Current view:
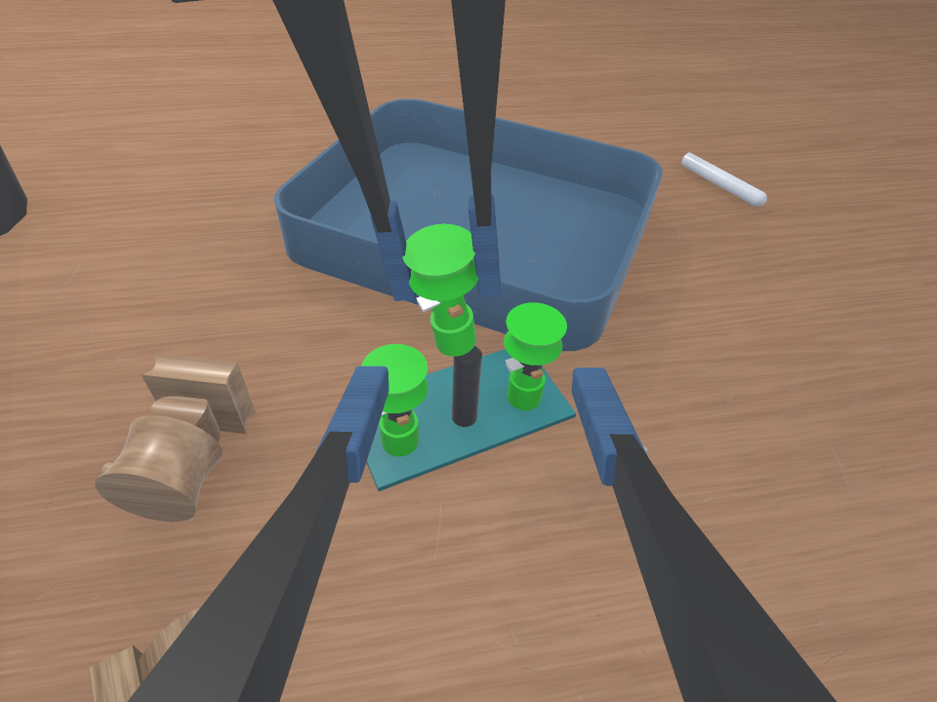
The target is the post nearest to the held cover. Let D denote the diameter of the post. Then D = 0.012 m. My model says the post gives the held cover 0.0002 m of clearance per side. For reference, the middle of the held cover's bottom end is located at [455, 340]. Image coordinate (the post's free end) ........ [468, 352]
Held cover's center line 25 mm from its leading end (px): [448, 299]
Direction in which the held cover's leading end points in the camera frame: [0.10, 0.61, 0.78]
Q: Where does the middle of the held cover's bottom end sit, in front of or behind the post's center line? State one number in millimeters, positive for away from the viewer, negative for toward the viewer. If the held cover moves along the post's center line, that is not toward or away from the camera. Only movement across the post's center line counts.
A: 1
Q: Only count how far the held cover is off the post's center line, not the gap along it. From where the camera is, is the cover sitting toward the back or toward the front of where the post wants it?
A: back
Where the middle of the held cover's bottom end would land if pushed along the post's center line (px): [455, 348]
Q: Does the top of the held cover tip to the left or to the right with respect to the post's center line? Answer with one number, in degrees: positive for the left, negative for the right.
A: 8
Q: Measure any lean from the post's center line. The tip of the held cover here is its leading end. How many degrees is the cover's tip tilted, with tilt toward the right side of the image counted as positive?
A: 8°
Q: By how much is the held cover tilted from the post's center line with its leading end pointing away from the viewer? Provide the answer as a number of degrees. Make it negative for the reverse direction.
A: 5
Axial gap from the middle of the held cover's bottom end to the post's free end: 5 mm
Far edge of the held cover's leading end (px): [456, 325]
